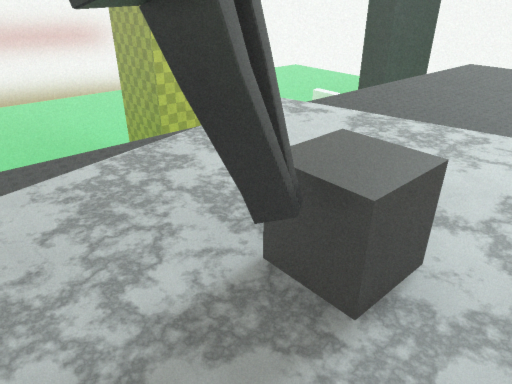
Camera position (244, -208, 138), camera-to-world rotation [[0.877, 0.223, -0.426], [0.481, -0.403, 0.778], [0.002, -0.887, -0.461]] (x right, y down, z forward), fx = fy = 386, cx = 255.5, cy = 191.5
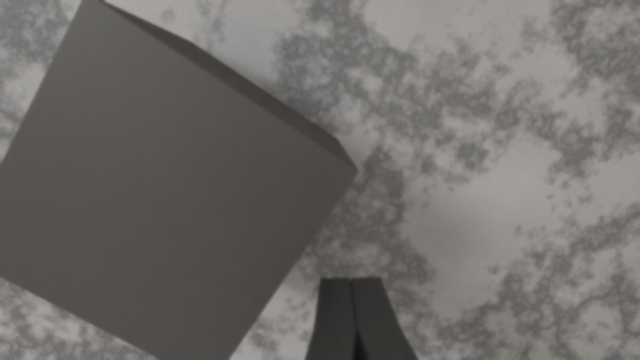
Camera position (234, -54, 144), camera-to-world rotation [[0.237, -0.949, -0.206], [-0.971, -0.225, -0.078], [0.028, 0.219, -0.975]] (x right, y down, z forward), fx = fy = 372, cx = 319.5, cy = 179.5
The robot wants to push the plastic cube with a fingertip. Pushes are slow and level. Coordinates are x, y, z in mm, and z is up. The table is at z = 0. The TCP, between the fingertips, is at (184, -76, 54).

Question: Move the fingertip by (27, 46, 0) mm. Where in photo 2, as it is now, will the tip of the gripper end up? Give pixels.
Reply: (193, 169)

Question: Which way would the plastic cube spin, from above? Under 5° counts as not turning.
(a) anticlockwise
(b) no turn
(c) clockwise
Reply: a
